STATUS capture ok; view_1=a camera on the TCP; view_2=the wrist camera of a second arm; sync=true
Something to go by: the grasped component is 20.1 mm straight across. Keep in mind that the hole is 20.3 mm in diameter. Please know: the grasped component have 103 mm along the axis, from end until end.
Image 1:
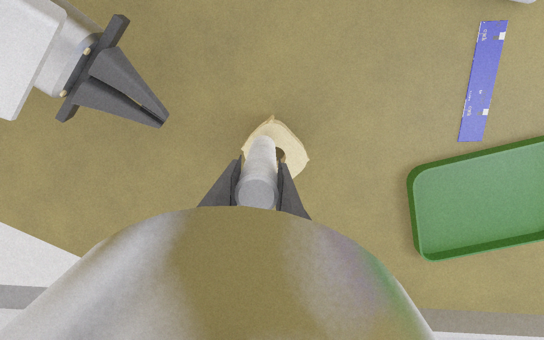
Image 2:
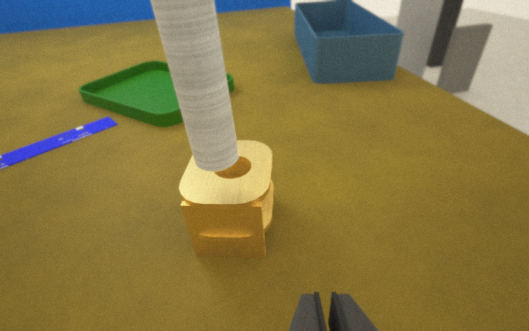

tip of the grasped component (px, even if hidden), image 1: (263, 146)
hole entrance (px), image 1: (274, 157)
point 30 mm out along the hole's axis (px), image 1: (273, 167)
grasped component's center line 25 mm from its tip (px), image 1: (262, 154)
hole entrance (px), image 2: (232, 166)
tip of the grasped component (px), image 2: (217, 161)
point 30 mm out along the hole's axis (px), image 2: (225, 115)
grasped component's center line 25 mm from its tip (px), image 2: (207, 111)
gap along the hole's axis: 15.2 mm
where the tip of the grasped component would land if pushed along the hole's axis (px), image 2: (222, 186)
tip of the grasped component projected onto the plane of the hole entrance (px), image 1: (264, 143)
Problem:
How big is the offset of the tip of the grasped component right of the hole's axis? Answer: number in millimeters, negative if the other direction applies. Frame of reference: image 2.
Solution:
-6.7
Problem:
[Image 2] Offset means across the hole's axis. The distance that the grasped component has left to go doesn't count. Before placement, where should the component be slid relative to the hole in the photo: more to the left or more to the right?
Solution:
It should be slid more to the right.
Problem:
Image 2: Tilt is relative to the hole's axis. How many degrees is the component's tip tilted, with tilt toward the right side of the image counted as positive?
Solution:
1.8°
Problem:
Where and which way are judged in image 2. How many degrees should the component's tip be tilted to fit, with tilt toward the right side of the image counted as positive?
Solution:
-1.8°
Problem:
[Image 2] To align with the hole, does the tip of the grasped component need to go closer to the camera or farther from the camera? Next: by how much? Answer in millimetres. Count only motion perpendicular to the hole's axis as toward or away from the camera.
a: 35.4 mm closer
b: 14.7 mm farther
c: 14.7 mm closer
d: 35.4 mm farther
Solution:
b
